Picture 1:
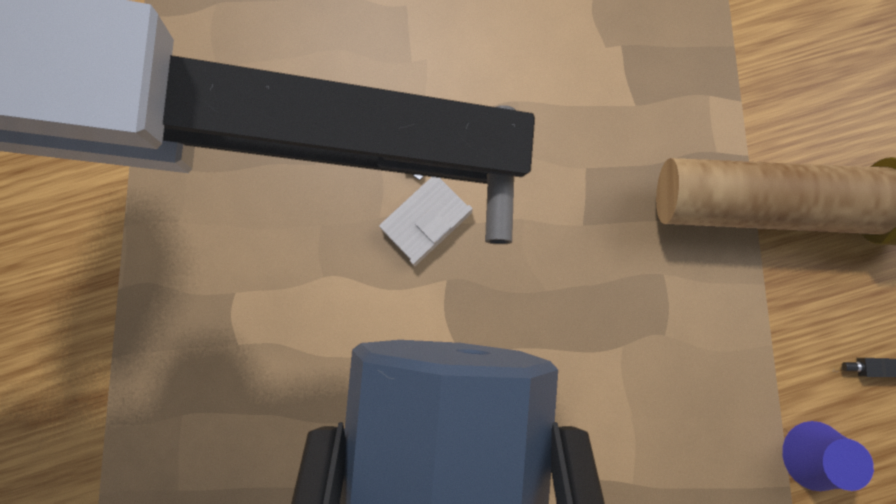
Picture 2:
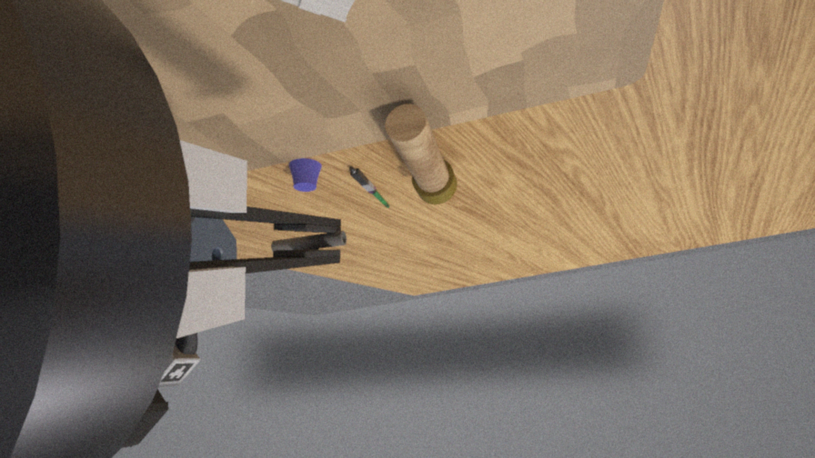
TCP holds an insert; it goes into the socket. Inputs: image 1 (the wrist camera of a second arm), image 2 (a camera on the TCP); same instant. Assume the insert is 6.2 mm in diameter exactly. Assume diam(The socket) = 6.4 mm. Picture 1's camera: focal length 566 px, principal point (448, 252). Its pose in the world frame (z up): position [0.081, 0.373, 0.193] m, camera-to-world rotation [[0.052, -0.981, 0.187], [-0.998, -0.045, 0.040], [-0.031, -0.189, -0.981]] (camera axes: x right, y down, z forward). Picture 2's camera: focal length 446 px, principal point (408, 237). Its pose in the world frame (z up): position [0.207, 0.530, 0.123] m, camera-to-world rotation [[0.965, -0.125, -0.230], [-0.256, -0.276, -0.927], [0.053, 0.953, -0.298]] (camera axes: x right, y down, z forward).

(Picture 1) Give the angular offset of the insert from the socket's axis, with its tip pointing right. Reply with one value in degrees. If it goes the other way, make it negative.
2

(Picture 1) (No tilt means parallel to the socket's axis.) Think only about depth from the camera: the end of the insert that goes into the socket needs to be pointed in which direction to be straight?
Away from the camera

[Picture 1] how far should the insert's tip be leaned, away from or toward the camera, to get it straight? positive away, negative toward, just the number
+8°

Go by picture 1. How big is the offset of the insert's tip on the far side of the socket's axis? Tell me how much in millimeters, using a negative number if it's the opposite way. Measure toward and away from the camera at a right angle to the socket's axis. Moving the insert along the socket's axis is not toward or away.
5.1

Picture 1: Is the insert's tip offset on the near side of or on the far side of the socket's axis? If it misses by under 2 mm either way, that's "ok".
far side

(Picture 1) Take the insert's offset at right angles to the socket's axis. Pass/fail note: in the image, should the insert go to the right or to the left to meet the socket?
To the left
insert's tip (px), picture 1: (498, 241)
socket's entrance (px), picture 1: (473, 351)
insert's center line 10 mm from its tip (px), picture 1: (500, 199)
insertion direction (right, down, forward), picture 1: [-0.08, 1.00, -0.06]
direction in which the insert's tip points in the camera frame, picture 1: [-0.05, 0.98, -0.20]
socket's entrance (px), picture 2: (217, 255)
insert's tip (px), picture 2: (275, 247)
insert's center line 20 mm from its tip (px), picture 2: (317, 241)
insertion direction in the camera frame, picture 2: [-0.97, -0.01, 0.23]
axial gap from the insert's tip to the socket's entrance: 24.4 mm
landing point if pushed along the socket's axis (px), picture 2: (225, 246)
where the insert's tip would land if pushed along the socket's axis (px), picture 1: (490, 350)

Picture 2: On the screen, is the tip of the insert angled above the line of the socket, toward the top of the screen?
No

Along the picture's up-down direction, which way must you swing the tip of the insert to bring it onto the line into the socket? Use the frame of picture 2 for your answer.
Upward
